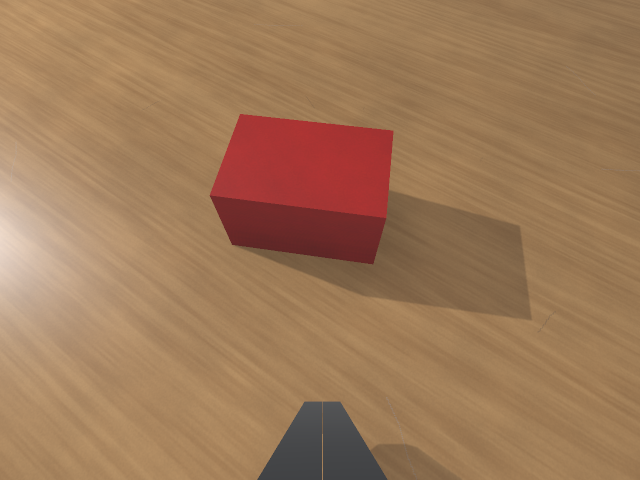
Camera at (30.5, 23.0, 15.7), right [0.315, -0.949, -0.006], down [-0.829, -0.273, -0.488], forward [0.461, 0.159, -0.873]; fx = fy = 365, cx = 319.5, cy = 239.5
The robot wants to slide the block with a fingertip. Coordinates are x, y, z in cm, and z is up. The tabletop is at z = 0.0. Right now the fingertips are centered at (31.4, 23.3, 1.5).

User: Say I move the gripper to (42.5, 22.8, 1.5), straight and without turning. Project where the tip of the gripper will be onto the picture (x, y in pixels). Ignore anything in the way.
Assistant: (402, 177)

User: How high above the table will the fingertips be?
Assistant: 1.5 cm

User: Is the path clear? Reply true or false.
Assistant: false

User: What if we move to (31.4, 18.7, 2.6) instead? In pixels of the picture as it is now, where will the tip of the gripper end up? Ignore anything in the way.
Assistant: (464, 461)

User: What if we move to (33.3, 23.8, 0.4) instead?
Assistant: (325, 361)
